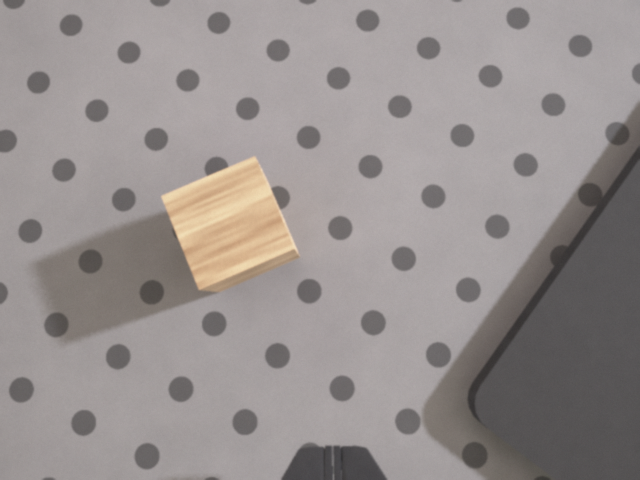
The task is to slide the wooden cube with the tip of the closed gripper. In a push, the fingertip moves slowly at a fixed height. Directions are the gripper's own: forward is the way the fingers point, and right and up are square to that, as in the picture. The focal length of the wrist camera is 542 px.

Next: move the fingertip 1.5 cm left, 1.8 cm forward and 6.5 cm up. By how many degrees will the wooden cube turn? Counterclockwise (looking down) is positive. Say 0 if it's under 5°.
37

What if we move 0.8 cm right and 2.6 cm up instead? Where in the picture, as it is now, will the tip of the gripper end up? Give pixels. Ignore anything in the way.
(361, 356)

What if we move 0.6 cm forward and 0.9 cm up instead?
(331, 408)
